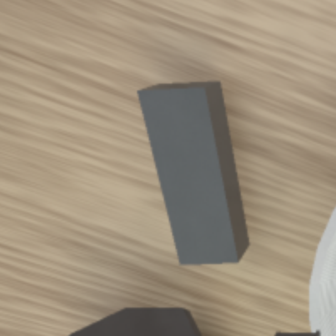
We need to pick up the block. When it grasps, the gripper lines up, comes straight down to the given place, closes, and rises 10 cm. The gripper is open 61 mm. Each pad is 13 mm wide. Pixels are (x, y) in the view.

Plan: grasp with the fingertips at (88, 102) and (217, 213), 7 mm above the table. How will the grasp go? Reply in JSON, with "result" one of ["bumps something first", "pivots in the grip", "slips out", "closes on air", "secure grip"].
{"result": "bumps something first"}
